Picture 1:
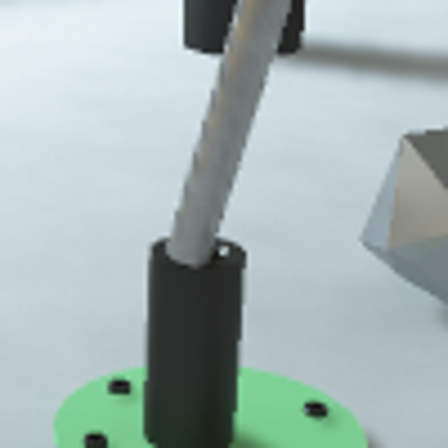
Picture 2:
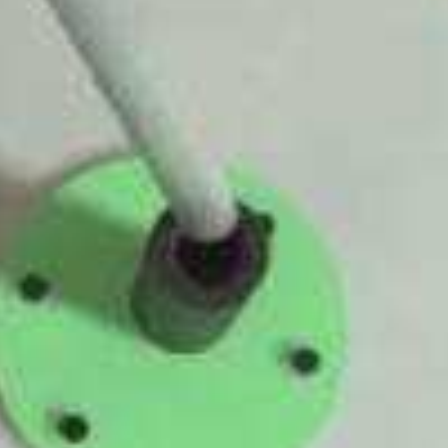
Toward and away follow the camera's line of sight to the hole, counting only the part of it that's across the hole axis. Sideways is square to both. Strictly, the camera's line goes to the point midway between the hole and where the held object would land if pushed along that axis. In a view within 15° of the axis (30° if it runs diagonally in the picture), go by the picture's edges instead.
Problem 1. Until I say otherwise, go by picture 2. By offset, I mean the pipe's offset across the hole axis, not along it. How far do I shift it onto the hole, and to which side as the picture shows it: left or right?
2.8 mm to the right

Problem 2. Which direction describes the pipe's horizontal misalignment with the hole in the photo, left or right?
Left

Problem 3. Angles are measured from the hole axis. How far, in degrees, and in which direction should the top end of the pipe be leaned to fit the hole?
13° to the right

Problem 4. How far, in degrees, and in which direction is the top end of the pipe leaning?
13° to the left

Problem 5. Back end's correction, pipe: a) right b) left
a

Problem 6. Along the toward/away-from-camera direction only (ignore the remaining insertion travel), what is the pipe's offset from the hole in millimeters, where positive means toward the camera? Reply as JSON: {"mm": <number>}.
{"mm": -5.2}

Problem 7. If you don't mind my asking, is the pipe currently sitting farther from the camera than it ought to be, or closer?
farther
